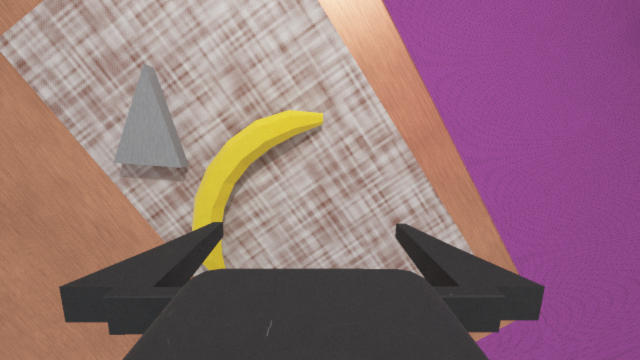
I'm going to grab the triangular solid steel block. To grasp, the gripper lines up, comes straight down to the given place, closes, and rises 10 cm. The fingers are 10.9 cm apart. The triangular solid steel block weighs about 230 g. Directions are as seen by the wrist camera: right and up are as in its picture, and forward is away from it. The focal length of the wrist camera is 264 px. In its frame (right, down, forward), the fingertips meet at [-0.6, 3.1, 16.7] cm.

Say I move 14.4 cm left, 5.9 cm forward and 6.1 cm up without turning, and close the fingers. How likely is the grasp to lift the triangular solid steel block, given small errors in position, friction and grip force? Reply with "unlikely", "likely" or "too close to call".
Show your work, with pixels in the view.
Open fingertips: [78, 143] and [208, 145]
Their height above the table: 0.3 cm
Way in: clear.
The fingers overlap it by 1.0 cm from their tips.
Width at the pads: 4.8 cm
Once gripped, the pads press on it about 20° from head-on.
Weight: about 230 g
Center of mass: [151, 132], 1.1 cm horizontally from the middle of where it's gripped
The pads can hold that.
Answer: likely

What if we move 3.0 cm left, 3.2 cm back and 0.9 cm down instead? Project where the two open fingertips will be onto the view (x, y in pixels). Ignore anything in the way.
[139, 259] and [355, 259]

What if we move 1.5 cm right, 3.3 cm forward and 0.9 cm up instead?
[259, 209] and [403, 210]
